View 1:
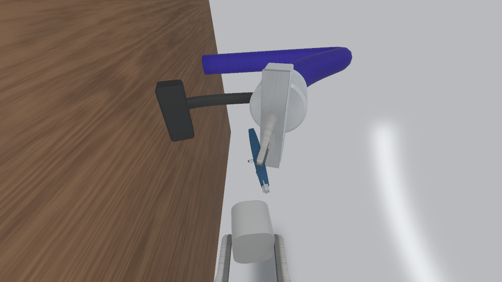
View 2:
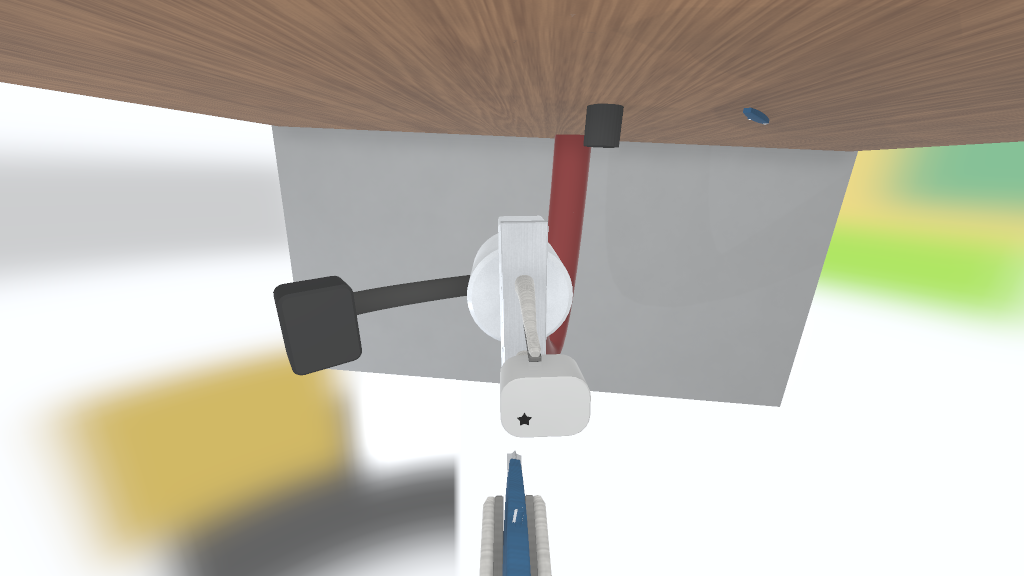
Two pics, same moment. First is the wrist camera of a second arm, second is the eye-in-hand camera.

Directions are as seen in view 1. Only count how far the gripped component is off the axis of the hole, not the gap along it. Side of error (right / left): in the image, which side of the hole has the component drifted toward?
Right
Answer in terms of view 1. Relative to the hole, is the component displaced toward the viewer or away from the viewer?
Toward the viewer
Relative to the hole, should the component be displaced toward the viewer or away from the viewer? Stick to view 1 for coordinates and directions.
Away from the viewer
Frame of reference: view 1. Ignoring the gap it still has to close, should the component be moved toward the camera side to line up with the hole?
No
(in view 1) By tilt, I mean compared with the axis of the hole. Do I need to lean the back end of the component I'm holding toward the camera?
No.
